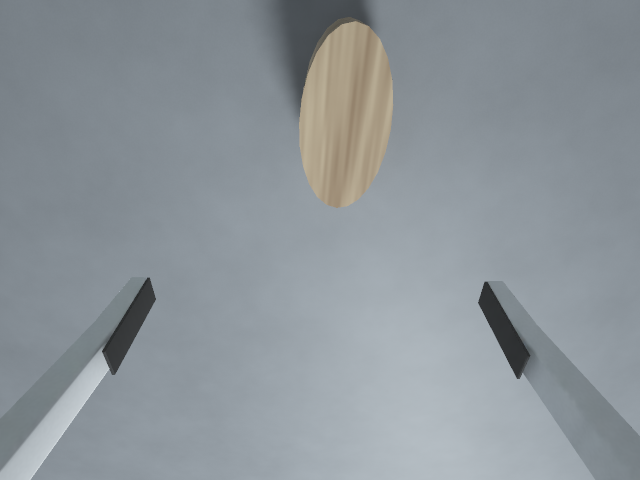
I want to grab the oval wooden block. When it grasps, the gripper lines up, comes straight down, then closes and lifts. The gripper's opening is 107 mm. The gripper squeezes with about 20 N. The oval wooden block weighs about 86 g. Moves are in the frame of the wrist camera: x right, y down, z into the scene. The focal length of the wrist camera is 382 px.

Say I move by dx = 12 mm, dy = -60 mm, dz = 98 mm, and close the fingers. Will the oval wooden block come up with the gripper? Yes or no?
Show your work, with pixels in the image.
Open fingertips: (246, 164) and (430, 166)
Their height above the table: 24 mm
Way in: clear.
The fingers overlap it by 19 mm from their tips.
Width at the pads: 39 mm
Once gripped, the pads press on it about 15° from head-on.
Weight: about 86 g
Center of mass: (343, 115), 28 mm horizontally from the middle of where it's gripped
The pads can hold that.
Answer: Yes
